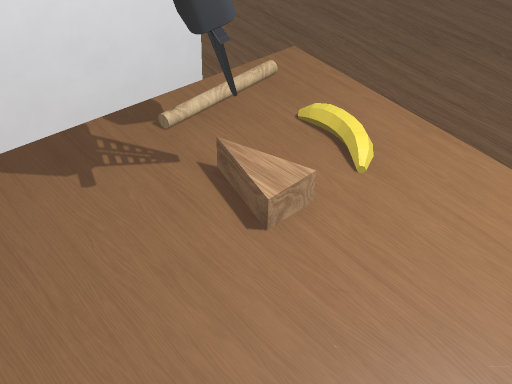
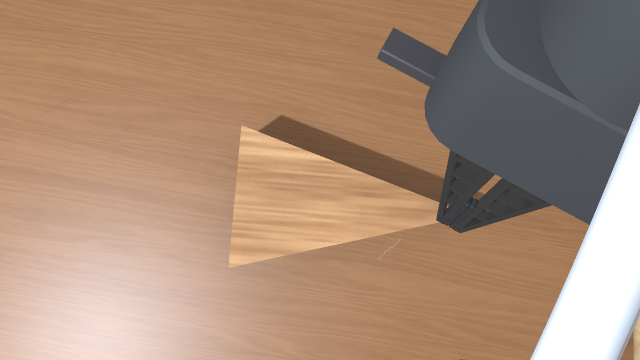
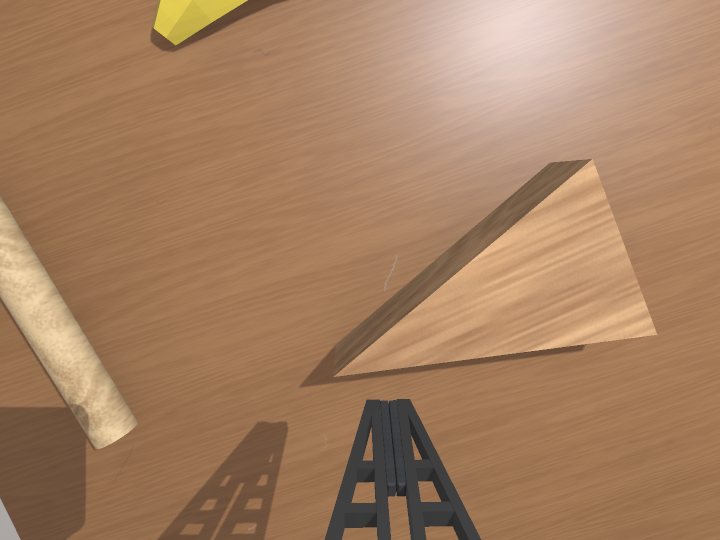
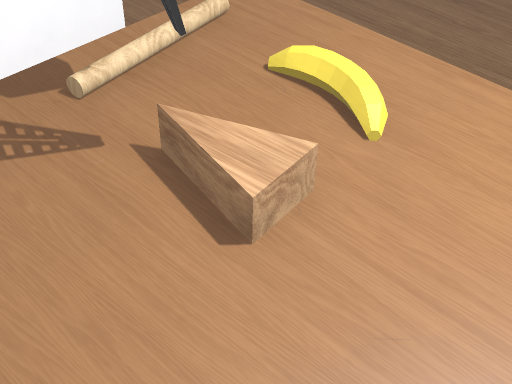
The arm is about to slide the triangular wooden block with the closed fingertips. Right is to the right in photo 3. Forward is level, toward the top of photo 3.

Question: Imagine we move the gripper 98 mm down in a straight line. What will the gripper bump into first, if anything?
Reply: The triangular wooden block
